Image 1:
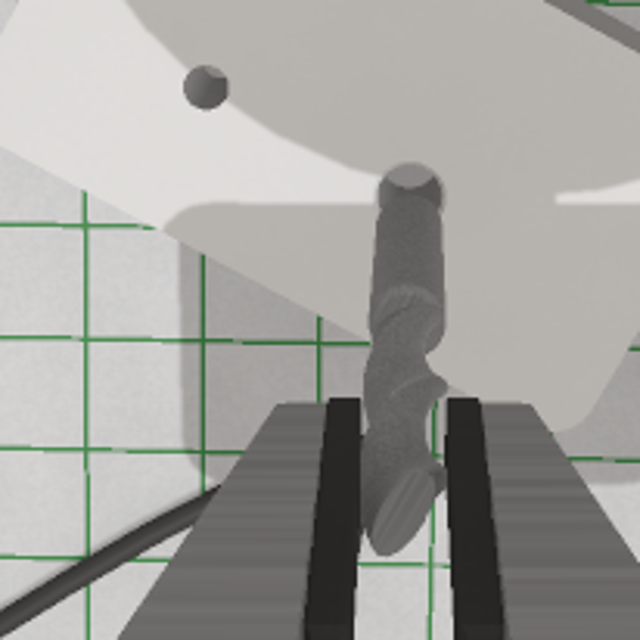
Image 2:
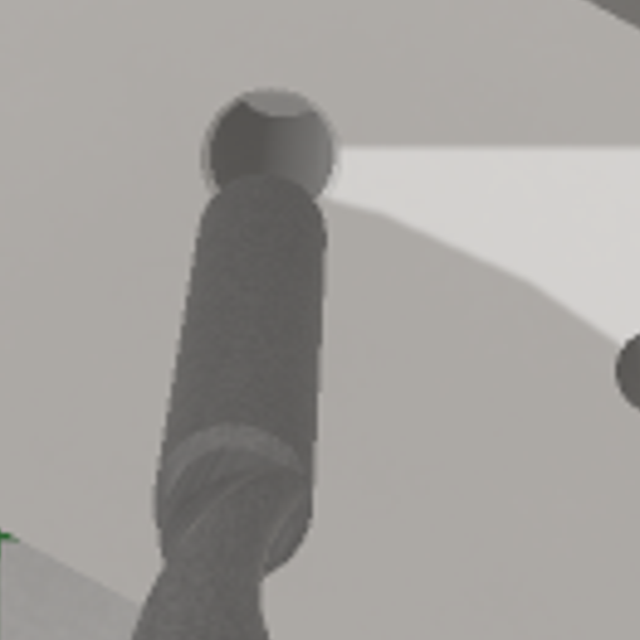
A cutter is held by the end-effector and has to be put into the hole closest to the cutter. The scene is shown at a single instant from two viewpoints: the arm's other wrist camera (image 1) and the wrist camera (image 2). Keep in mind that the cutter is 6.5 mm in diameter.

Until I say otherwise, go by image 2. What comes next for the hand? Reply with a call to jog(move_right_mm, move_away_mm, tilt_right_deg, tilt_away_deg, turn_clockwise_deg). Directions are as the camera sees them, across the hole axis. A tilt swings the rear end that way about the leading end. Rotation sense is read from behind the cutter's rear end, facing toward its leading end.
jog(0.0, 0.0, 0, 0, 0)
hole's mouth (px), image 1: [409, 197]
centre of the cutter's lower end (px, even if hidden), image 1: [409, 224]
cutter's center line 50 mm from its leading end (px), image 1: [405, 420]
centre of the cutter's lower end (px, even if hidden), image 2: [262, 232]
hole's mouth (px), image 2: [271, 158]
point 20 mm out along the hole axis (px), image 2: [251, 309]
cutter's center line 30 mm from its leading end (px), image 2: [231, 518]
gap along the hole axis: 10.4 mm
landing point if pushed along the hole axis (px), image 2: [272, 159]
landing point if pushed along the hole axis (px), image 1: [409, 196]

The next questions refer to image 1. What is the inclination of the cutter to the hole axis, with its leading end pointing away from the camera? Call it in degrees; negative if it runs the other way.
0.1

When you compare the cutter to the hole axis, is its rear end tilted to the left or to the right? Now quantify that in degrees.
left, 0.4 degrees
